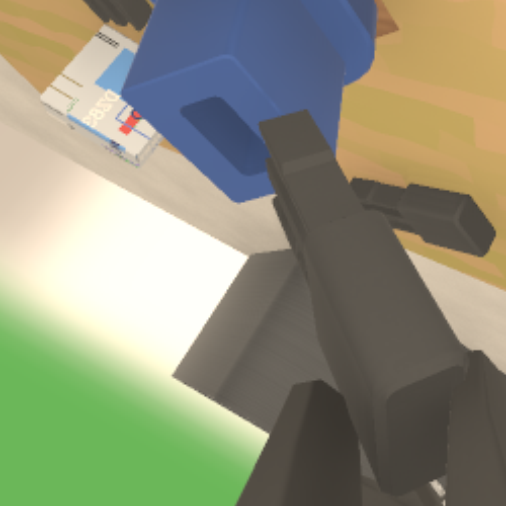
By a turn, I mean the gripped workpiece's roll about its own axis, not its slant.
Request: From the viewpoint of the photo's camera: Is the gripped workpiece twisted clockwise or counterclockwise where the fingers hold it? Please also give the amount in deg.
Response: 26° clockwise
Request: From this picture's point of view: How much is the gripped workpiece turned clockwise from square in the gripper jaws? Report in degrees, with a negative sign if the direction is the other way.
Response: 26
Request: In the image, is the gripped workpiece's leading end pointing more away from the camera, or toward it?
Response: away
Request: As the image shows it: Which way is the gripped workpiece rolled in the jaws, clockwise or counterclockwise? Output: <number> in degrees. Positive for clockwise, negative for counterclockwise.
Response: 26
